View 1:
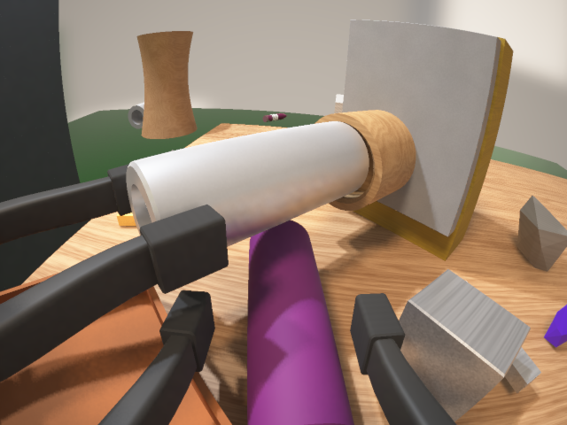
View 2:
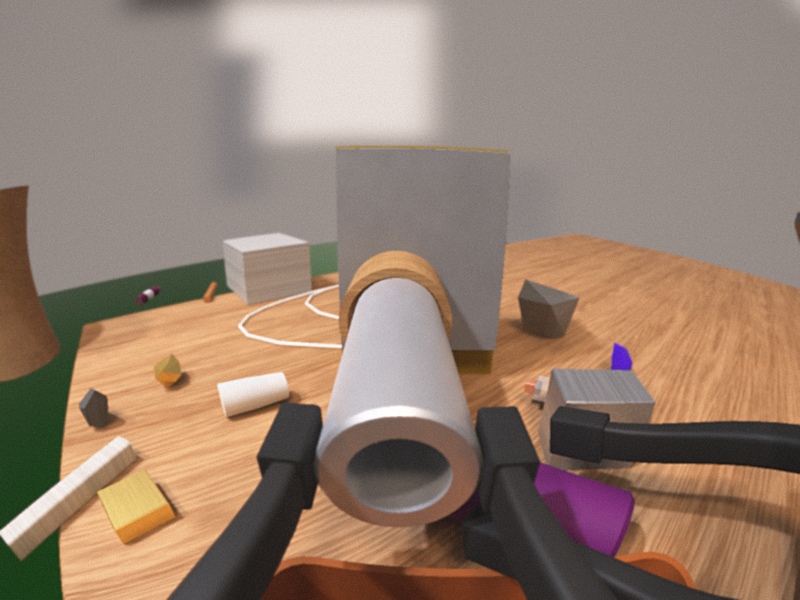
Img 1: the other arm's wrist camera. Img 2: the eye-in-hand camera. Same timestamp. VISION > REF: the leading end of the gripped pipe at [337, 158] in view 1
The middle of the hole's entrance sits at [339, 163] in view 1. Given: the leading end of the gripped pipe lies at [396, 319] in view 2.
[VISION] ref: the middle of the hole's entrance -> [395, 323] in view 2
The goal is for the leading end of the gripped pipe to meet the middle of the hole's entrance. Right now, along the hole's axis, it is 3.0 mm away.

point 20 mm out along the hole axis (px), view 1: [311, 171]
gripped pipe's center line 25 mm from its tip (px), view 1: [301, 168]
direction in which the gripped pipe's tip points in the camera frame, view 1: [0.74, -0.30, 0.60]
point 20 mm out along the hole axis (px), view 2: [394, 343]
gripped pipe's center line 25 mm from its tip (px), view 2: [397, 344]
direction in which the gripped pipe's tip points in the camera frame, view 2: [-0.01, -0.31, 0.95]
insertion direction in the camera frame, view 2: [0.01, -0.32, 0.95]
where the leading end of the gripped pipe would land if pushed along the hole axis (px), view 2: [396, 316]
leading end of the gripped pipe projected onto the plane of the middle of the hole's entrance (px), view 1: [341, 157]

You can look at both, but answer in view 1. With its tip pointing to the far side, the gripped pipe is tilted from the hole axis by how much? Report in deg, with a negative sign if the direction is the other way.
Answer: 1.2

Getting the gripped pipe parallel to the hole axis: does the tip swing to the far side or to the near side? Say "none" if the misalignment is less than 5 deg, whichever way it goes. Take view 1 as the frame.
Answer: none

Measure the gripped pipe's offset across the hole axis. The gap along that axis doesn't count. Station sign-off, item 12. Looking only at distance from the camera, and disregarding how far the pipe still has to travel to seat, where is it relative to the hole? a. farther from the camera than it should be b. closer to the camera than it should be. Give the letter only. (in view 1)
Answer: b

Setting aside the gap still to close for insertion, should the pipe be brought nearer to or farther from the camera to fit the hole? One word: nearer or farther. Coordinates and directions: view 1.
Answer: farther

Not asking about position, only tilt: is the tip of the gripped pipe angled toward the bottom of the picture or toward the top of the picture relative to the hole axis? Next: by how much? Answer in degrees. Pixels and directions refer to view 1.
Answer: 0.3 deg up
